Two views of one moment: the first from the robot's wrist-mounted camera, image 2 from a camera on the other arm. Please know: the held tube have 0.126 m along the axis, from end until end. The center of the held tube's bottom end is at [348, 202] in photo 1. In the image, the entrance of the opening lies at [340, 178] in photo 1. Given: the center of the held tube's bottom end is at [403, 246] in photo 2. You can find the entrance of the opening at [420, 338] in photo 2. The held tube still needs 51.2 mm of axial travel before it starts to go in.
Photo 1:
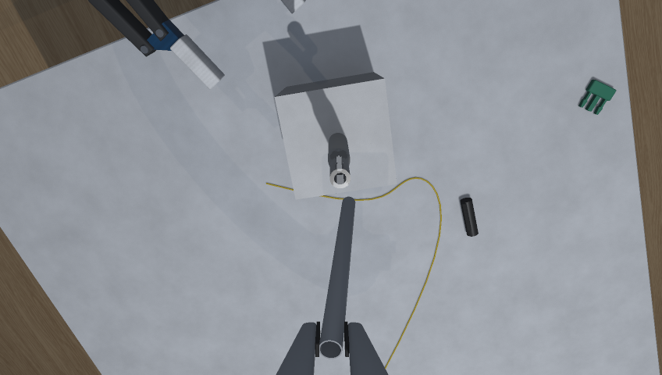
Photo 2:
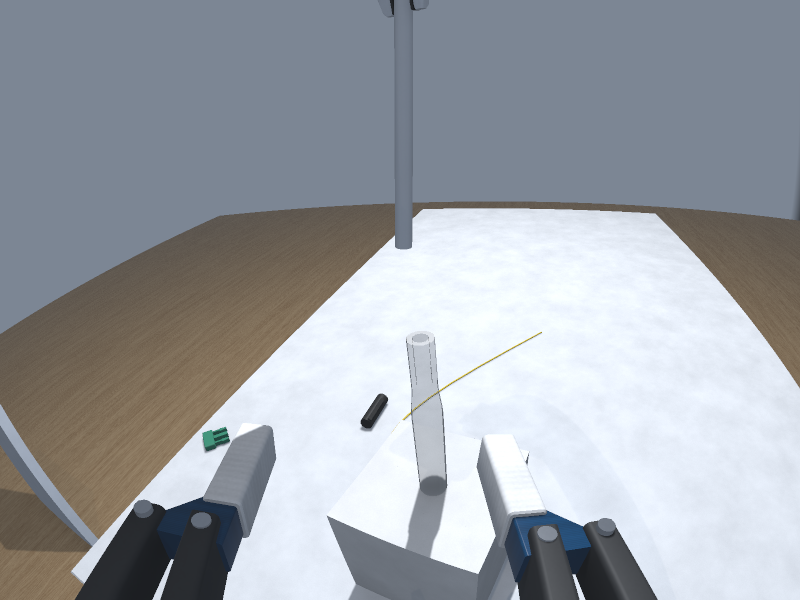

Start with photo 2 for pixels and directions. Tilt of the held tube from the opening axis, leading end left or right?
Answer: left

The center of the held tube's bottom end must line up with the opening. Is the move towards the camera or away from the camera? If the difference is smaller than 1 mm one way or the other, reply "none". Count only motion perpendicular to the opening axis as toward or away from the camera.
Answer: towards

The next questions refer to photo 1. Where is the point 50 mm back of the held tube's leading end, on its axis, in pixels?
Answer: [343, 241]

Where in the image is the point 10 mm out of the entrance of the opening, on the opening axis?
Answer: [340, 182]

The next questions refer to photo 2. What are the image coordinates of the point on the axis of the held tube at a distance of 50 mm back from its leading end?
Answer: [403, 144]

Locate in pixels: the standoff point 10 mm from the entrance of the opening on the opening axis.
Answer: [418, 321]

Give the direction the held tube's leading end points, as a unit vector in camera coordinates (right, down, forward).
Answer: [0.00, 0.90, 0.44]

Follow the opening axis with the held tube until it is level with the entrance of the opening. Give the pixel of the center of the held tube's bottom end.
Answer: [413, 336]

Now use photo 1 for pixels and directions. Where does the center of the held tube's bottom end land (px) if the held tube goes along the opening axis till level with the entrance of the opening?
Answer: [346, 178]

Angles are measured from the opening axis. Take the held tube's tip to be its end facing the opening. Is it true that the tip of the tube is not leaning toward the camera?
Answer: No

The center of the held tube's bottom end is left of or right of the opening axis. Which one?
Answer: right

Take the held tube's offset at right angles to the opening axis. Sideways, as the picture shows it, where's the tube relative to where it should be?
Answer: Too far right
